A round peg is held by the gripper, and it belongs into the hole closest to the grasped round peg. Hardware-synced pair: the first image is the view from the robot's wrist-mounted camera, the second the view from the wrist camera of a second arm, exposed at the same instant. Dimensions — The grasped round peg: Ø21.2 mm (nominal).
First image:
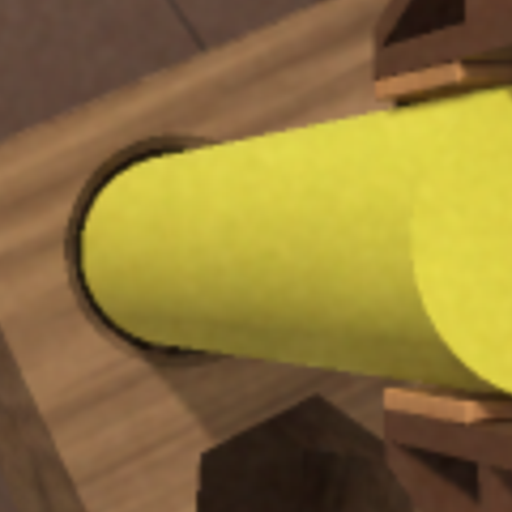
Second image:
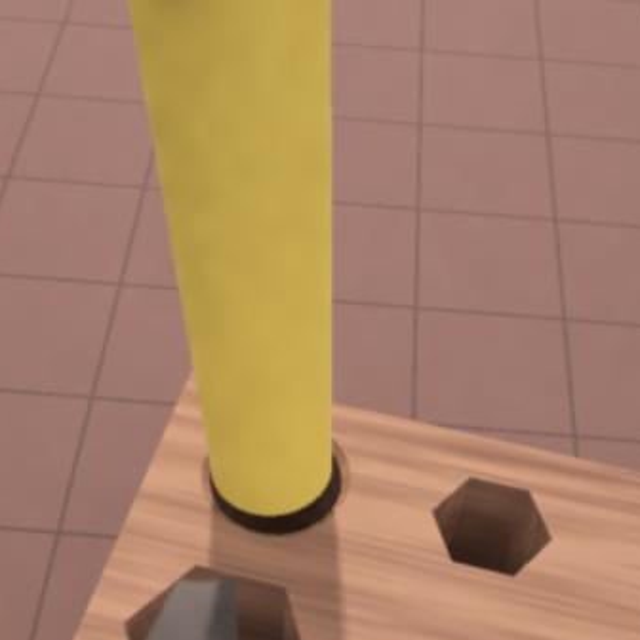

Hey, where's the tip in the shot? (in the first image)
[176, 250]

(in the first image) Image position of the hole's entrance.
[181, 251]

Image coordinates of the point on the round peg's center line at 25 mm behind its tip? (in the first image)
[232, 249]

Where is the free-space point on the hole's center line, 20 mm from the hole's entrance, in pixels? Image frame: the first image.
[234, 245]

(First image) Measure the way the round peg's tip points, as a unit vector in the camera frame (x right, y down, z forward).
[-0.37, 0.00, 0.93]

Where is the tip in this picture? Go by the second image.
[271, 465]

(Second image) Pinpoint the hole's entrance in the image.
[276, 474]

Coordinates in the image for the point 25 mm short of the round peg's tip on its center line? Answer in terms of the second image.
[262, 365]

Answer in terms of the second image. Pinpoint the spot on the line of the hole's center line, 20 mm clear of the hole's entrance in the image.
[276, 399]

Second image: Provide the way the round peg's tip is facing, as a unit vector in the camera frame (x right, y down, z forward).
[0.02, 0.53, 0.85]

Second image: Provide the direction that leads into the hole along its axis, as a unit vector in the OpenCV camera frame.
[-0.04, 0.52, 0.86]

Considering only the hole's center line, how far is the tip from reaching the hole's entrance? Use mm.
1.7 mm

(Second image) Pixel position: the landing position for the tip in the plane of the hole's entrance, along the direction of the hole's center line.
[271, 471]

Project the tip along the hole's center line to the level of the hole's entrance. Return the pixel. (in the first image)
[172, 251]

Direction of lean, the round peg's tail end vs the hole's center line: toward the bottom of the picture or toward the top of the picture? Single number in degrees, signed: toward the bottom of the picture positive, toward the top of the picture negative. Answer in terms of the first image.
1.0

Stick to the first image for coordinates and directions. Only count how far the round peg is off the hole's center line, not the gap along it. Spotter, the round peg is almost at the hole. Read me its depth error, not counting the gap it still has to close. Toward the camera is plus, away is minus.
+1.0 mm

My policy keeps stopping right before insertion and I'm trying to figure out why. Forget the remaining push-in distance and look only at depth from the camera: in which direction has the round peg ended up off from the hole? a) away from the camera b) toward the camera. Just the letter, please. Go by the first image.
b

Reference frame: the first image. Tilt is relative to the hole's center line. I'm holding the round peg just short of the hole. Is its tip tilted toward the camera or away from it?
Away from the camera.
